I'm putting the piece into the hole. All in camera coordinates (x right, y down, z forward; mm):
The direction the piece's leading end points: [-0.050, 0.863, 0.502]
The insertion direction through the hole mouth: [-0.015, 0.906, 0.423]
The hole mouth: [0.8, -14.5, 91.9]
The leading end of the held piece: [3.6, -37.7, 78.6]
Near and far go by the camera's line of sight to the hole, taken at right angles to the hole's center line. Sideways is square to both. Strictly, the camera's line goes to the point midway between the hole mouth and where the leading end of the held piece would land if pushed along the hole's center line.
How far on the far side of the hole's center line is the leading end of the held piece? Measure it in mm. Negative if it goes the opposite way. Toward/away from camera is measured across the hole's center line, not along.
-2

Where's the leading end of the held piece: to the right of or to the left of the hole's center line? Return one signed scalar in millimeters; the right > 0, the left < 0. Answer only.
2

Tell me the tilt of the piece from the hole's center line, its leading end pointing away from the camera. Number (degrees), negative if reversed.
5

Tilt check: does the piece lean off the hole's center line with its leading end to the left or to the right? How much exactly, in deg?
left, 2 degrees
